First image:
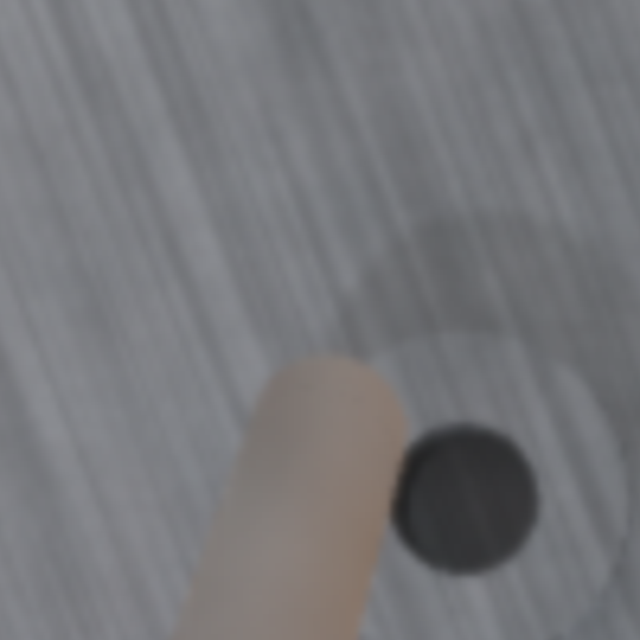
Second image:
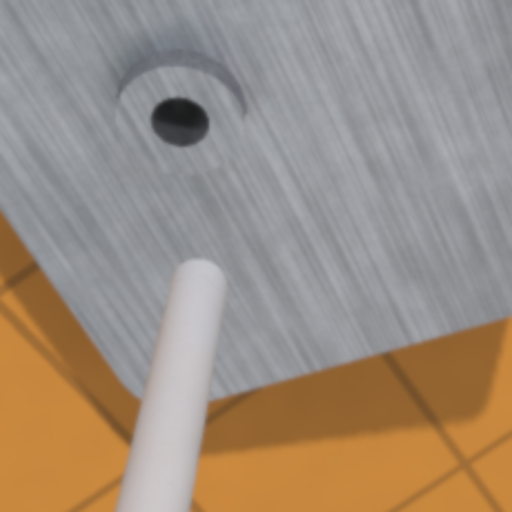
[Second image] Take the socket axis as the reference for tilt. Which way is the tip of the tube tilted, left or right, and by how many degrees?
Right, 3 degrees
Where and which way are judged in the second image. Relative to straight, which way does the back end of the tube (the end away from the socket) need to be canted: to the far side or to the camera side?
Far side
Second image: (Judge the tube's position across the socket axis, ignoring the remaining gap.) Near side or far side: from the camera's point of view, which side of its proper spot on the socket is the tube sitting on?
Far side
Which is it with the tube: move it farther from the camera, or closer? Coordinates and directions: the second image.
Move it closer to the camera, 1.2 mm.
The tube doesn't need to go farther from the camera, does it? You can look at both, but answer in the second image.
No, it doesn't.
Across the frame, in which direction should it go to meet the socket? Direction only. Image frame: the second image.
left
